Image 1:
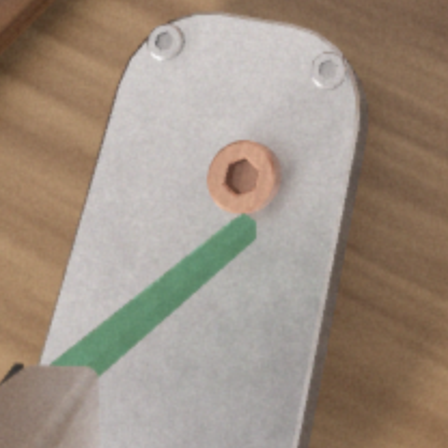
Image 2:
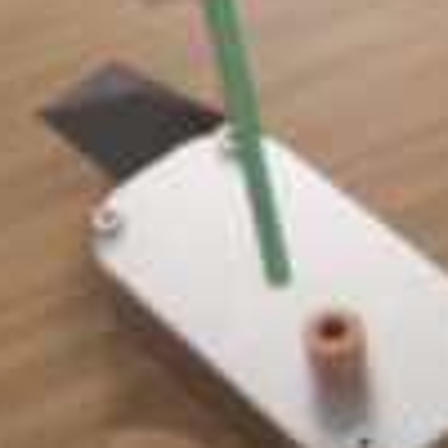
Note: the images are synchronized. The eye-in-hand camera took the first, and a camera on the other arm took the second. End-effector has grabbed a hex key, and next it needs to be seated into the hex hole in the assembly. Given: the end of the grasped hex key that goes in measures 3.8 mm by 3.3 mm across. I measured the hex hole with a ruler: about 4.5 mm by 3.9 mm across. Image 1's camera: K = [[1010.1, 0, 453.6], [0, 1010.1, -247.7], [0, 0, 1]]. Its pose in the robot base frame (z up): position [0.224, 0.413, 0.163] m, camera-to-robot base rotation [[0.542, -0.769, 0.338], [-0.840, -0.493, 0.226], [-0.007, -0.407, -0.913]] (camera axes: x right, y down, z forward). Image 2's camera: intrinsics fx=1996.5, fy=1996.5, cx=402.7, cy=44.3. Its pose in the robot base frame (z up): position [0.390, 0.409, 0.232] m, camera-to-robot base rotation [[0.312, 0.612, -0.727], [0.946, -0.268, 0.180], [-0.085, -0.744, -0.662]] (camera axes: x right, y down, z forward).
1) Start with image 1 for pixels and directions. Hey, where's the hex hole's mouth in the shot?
(240, 176)

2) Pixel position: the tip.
(244, 228)

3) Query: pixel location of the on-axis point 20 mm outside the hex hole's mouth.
(204, 171)

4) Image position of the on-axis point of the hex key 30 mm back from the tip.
(106, 343)

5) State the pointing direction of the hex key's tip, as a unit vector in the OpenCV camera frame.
[0.22, 0.11, 0.97]

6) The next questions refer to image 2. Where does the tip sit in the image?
(280, 283)

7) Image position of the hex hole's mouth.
(332, 329)

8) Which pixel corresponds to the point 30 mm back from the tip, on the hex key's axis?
(235, 82)

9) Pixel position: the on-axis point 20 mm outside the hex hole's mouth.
(316, 230)

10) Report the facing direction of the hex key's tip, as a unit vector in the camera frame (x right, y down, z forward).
[0.18, 0.92, 0.35]

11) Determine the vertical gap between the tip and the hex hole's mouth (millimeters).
8 mm

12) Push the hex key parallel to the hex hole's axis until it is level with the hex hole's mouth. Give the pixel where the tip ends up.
(287, 322)

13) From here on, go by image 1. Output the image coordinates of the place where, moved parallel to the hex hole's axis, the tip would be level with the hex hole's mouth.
(257, 227)

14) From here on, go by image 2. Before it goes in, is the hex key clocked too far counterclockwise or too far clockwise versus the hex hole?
counterclockwise

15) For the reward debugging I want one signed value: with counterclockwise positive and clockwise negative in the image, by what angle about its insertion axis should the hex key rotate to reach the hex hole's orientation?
-8.5°

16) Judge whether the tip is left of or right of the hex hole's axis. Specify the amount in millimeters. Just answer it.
left, 6 mm

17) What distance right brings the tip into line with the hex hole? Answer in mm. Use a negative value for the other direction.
6

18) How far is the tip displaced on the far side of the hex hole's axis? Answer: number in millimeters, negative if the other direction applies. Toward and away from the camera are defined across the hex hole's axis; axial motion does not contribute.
3

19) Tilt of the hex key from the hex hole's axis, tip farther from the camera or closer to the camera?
closer

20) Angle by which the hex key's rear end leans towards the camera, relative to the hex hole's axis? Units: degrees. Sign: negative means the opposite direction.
-21.3

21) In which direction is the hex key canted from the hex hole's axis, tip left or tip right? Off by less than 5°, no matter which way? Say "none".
none

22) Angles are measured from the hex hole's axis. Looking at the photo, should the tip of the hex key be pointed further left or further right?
It should be pointed further left.

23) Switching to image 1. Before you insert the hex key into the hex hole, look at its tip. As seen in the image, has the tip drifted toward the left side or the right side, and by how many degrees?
The right side, 12.2 degrees

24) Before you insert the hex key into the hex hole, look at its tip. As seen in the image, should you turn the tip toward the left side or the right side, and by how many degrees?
The left side, 12.2 degrees
